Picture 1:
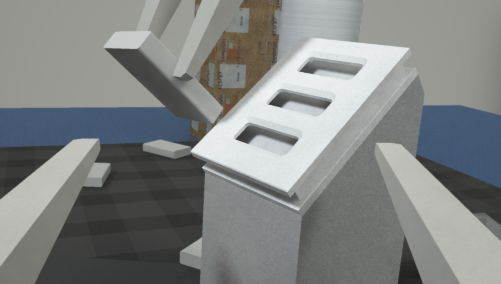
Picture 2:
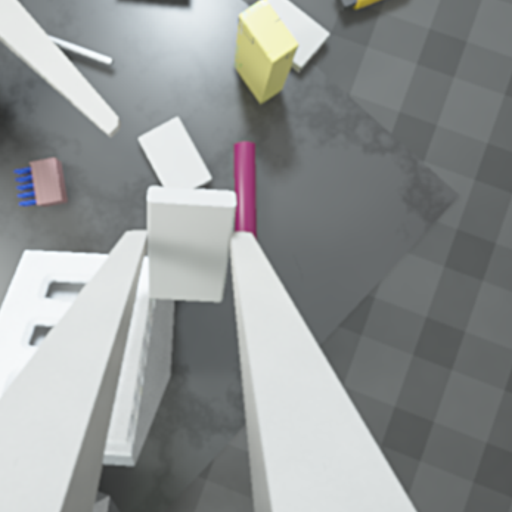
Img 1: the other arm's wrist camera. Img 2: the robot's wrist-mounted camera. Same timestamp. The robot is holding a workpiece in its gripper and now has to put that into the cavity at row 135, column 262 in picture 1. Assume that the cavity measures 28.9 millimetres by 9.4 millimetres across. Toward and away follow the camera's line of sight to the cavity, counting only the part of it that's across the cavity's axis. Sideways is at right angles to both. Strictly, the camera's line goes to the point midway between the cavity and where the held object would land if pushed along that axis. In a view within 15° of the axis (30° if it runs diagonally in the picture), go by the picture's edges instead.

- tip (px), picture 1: (198, 112)
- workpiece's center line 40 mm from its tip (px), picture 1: (132, 45)
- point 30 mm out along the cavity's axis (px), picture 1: (225, 71)
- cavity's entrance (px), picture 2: (82, 288)
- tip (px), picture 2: (185, 291)
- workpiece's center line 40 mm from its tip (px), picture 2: (191, 204)
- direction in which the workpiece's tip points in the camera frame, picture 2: [-0.07, 0.78, 0.62]
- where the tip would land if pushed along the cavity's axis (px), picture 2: (185, 294)
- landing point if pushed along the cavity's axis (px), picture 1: (200, 115)
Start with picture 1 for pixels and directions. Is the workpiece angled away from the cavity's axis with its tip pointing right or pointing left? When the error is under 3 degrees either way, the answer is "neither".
right
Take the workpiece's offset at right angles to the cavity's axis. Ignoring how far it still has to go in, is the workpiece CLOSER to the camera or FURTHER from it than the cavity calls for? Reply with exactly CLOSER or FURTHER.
FURTHER
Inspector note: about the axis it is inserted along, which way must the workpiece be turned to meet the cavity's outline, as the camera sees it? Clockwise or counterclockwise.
clockwise
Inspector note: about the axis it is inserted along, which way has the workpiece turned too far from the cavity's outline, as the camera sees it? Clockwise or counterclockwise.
counterclockwise
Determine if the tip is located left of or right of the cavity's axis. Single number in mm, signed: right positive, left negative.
-16.3
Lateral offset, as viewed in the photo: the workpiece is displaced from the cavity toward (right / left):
Left
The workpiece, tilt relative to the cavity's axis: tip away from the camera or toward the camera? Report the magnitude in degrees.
away, 1 degree
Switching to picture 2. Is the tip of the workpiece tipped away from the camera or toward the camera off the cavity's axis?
toward
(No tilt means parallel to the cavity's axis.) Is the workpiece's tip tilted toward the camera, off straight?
Yes.
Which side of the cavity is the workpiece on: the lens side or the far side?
the lens side
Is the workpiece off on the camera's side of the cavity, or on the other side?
the camera's side
